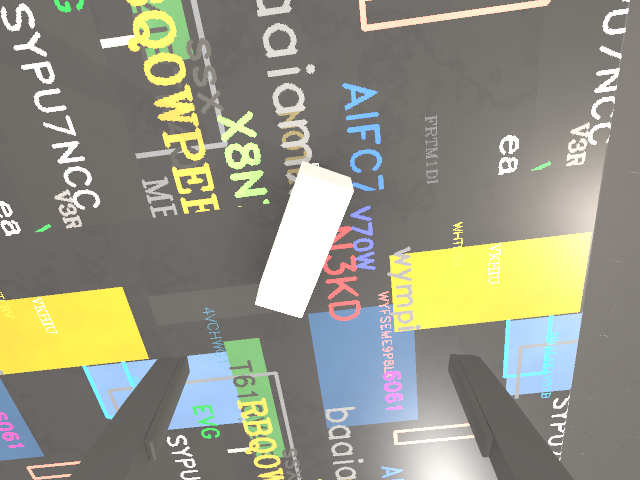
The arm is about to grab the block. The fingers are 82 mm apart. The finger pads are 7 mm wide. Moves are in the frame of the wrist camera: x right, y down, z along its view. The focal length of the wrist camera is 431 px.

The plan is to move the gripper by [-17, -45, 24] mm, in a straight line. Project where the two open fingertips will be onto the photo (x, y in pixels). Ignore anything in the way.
[161, 223] and [382, 221]

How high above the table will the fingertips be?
64 mm

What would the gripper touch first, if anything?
Nothing

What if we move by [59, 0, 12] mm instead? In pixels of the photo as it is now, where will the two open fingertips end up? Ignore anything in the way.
[372, 353] and [611, 351]

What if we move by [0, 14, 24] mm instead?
[208, 382] and [429, 380]

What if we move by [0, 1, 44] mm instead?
[221, 336] and [417, 334]

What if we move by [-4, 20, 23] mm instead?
[197, 400] and [419, 398]

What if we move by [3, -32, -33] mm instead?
[160, 267] and [504, 264]

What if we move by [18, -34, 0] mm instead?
[247, 255] and [506, 253]

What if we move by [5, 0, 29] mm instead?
[224, 341] and [438, 340]

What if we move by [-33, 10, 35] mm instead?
[131, 362] and [338, 360]
